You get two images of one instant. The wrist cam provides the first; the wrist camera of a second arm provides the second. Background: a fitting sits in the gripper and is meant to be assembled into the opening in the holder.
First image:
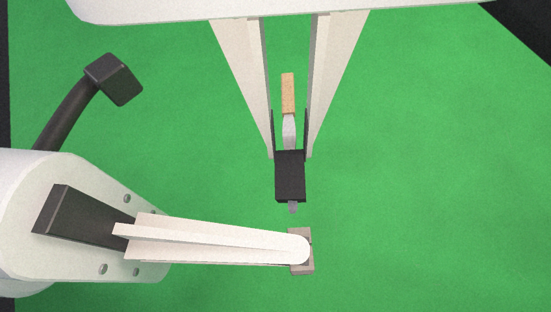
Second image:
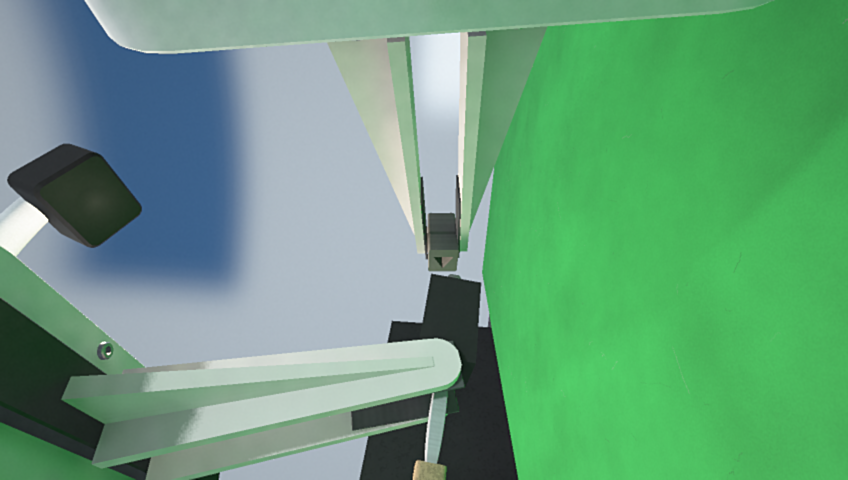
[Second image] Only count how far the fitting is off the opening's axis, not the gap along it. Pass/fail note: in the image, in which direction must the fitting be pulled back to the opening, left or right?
Left
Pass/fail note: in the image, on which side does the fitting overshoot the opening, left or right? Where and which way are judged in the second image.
Right
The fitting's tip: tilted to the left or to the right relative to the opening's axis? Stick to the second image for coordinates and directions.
right
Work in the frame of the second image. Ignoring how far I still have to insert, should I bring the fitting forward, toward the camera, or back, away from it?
I should bring it back.
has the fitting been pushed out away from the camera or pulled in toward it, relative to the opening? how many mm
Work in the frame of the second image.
pulled in toward the camera, 3 mm
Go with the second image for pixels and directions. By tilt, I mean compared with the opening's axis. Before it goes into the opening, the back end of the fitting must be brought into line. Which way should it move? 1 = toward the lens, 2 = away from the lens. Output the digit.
1
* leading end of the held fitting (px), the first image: (291, 213)
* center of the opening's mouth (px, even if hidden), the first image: (298, 229)
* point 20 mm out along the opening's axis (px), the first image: (295, 196)
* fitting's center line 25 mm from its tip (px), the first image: (290, 173)
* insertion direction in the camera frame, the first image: [0.04, 0.89, -0.45]
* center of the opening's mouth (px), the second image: (443, 260)
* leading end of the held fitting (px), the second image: (454, 276)
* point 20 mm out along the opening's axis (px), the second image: (445, 300)
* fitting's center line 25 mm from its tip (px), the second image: (447, 333)
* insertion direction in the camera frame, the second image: [0.00, -0.71, 0.70]
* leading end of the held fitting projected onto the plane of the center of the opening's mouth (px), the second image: (452, 256)
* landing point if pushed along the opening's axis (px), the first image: (293, 231)
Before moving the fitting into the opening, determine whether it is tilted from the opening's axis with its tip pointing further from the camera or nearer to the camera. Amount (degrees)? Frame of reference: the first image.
9 degrees further
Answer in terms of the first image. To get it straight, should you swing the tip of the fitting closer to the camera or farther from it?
closer
